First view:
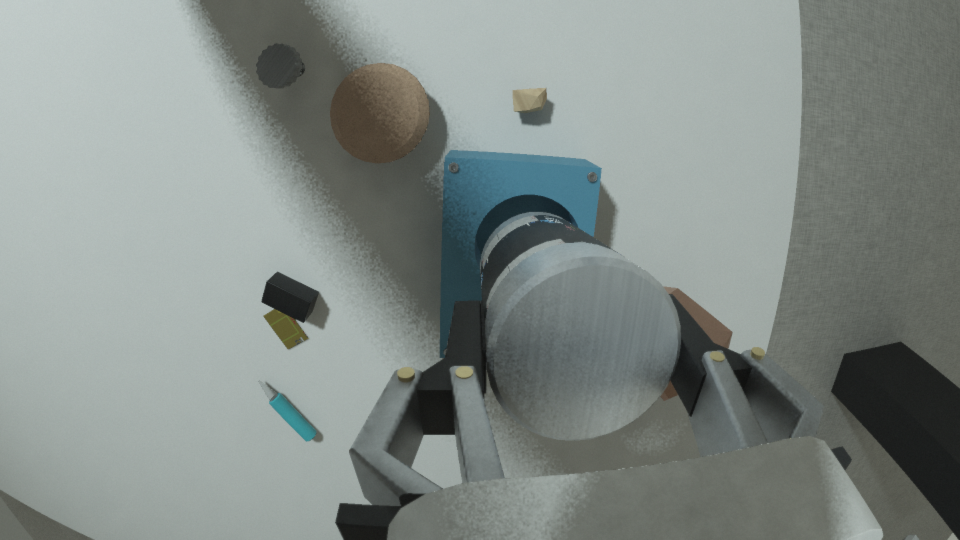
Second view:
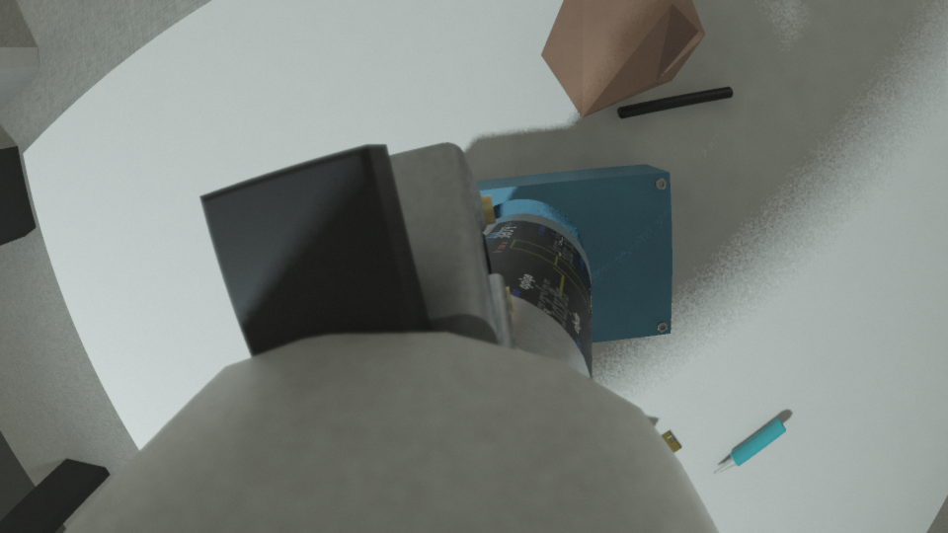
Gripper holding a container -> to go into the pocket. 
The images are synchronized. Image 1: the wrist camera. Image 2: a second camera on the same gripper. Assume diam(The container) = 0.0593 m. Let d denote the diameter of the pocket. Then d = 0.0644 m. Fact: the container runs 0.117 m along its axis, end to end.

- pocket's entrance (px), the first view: [528, 247]
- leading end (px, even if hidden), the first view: [535, 266]
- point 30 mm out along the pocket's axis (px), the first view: [533, 265]
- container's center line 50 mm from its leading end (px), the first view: [551, 293]
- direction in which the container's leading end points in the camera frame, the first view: [-0.02, -0.23, 0.97]
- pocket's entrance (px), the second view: [523, 260]
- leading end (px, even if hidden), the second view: [525, 277]
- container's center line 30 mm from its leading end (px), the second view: [515, 301]
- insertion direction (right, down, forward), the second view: [0.11, -0.31, 0.94]
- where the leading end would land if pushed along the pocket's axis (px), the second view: [525, 258]
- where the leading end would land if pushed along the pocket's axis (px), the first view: [530, 249]

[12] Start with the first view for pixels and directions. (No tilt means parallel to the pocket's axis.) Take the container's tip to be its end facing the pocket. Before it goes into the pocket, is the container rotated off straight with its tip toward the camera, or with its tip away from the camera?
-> It's rotated with its tip away from the camera.

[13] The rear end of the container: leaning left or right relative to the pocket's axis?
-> right

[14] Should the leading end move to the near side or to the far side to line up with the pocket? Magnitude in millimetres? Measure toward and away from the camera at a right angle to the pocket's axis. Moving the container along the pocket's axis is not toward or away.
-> near side, 1.6 mm

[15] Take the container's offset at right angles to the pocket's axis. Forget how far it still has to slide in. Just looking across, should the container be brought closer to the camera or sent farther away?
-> closer

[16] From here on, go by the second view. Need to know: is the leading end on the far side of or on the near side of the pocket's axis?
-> near side

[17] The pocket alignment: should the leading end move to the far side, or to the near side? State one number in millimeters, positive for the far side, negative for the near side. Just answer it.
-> 1.3
